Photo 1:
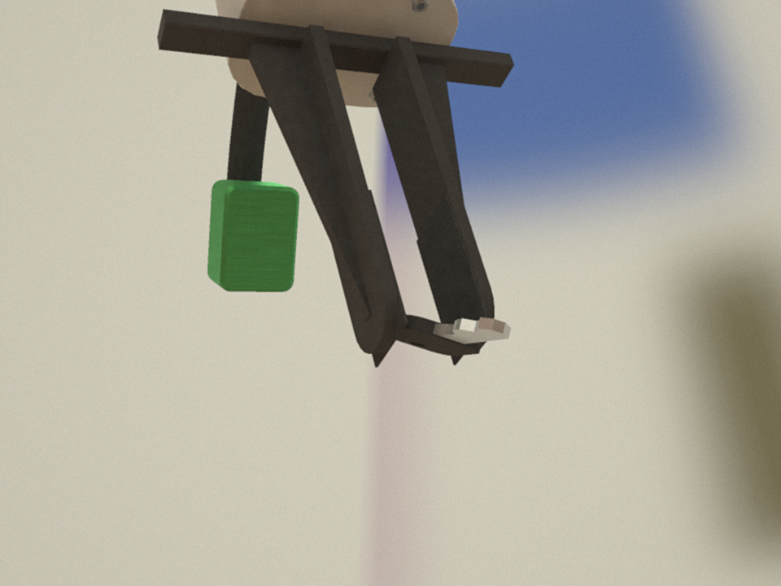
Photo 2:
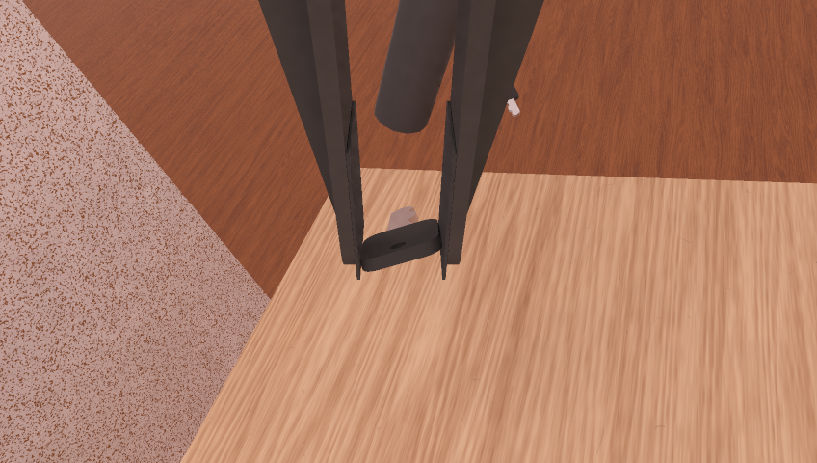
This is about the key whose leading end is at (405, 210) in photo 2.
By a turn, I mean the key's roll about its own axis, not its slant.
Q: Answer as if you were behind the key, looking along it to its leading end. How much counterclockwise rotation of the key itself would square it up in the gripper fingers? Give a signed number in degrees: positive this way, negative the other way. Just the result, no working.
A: -18
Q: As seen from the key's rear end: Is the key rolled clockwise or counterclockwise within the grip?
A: Counterclockwise
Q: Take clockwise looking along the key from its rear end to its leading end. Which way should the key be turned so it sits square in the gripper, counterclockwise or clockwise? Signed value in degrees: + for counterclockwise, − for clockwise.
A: -18
